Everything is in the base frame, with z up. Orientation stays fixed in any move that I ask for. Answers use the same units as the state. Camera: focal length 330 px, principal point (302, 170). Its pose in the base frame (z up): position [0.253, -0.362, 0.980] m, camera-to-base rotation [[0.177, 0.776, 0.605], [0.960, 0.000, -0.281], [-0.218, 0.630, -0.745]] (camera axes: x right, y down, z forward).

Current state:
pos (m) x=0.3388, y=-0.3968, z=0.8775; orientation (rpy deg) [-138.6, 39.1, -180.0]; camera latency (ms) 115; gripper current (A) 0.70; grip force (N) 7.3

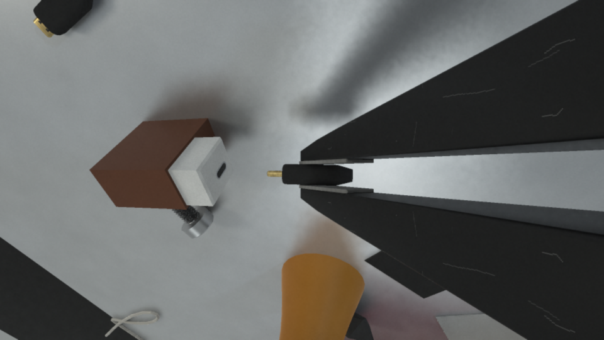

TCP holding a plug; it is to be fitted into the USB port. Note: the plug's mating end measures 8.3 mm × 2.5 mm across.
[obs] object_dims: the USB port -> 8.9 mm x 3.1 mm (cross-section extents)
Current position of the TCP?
x=0.3388, y=-0.3968, z=0.8775
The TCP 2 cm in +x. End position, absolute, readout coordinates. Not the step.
x=0.3588, y=-0.3968, z=0.8775
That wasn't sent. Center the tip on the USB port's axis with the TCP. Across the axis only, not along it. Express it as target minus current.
x=-0.0008, y=0.0000, z=-0.0012
